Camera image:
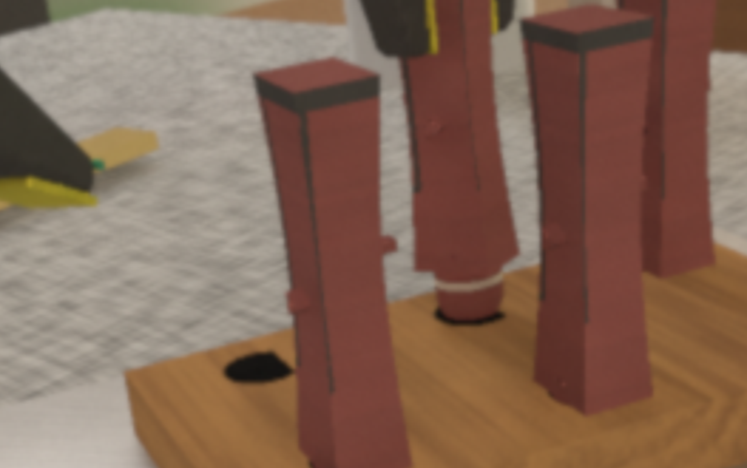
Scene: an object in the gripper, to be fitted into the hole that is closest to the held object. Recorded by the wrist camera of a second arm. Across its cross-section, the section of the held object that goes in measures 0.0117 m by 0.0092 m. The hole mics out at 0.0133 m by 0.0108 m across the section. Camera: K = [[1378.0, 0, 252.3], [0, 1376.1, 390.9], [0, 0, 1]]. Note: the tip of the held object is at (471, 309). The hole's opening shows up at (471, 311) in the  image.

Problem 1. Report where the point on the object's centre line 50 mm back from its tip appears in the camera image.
(441, 18)
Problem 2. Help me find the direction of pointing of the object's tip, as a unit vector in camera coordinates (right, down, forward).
[0.16, 0.92, 0.37]
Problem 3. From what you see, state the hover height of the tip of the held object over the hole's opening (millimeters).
0.5 mm
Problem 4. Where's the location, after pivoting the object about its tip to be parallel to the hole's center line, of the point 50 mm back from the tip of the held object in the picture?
(454, 19)
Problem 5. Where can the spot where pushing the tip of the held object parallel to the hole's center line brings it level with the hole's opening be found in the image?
(471, 311)
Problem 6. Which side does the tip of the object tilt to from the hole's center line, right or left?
right
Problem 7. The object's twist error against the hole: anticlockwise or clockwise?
The twist error is anticlockwise.
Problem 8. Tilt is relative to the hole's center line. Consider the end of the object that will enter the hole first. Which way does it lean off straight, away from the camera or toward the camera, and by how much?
Toward the camera, 3°
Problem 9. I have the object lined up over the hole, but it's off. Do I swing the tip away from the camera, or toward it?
Away from the camera.
